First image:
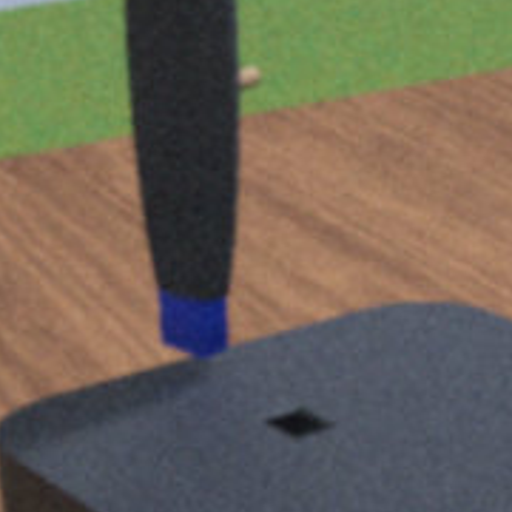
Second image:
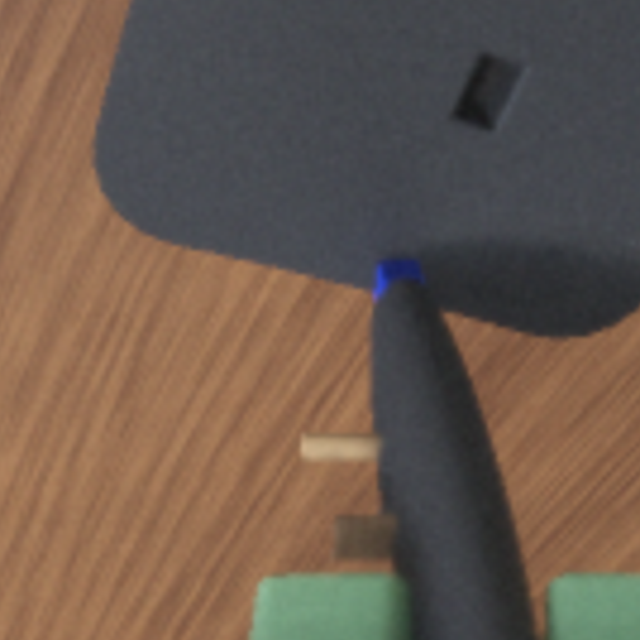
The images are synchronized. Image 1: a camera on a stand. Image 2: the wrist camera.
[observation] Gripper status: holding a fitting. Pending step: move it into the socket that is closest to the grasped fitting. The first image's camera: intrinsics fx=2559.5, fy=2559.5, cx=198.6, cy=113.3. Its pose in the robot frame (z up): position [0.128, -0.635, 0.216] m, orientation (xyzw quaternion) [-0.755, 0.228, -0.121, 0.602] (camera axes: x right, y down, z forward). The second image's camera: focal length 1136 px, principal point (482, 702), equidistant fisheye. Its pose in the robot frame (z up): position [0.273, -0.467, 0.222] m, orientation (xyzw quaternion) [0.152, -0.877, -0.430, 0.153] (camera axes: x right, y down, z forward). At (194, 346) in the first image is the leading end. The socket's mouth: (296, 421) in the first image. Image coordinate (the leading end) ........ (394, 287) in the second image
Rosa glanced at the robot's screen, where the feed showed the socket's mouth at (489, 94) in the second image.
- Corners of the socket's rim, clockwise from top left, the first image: (259, 417), (296, 406), (333, 425), (296, 437)
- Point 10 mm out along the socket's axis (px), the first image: (287, 323)
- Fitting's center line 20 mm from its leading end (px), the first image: (186, 165)
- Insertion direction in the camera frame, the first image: [0.09, 0.97, 0.24]
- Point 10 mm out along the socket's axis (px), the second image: (506, 141)
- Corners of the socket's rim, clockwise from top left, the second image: (483, 54), (526, 70), (494, 133), (452, 119)
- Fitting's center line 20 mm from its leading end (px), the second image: (419, 399)
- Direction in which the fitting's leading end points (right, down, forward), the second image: [-0.16, -0.74, 0.65]
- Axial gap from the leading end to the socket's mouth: 2 mm
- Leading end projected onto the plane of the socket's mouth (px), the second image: (393, 277)
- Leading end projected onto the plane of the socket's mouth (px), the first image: (196, 363)
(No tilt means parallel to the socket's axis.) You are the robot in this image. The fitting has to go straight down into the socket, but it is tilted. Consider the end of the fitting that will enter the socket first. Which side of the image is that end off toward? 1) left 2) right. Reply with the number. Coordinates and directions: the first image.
1
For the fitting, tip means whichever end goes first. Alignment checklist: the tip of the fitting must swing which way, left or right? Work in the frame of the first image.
right
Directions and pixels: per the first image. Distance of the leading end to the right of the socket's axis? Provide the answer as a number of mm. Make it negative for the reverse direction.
-9
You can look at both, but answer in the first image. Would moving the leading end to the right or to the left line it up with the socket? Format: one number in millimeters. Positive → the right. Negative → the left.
9
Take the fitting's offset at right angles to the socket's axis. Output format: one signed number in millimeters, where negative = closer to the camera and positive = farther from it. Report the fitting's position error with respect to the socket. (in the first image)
19
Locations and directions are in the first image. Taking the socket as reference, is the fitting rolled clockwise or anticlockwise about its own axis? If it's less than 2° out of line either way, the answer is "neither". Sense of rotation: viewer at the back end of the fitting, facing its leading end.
Anticlockwise
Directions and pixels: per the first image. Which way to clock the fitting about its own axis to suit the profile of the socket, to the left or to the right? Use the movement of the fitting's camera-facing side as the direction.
Left
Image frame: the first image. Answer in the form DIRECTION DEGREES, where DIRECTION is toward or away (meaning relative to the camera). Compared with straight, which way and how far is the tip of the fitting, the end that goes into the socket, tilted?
away 4
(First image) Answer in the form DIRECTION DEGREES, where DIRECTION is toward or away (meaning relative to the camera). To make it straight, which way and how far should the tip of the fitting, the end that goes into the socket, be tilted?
toward 4
